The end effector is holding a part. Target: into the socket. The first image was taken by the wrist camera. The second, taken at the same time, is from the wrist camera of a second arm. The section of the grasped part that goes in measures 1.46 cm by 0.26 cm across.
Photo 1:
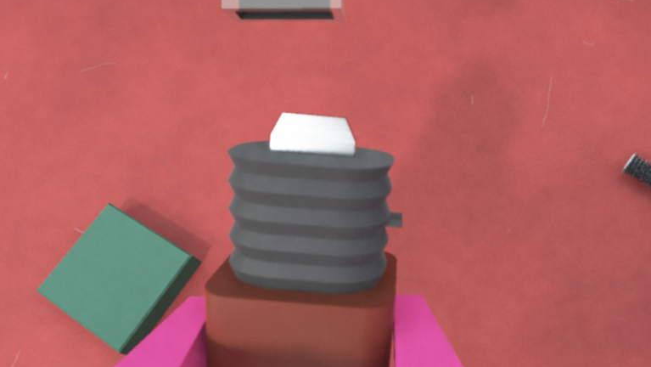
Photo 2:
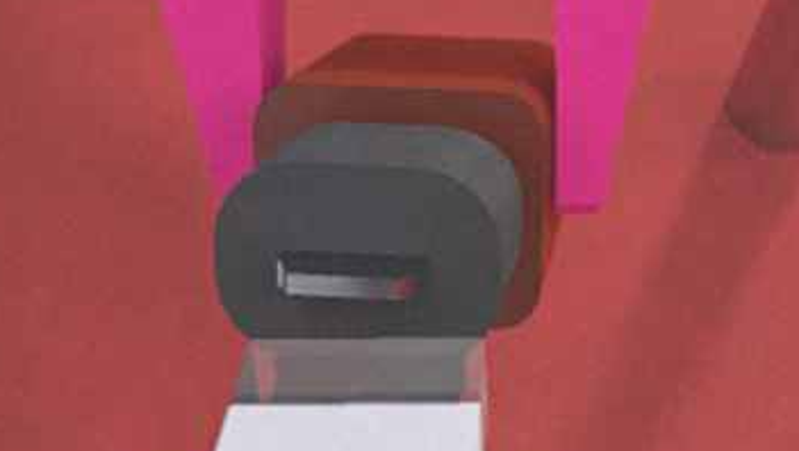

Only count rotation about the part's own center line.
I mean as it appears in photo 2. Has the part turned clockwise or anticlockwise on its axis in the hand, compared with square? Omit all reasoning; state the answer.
clockwise
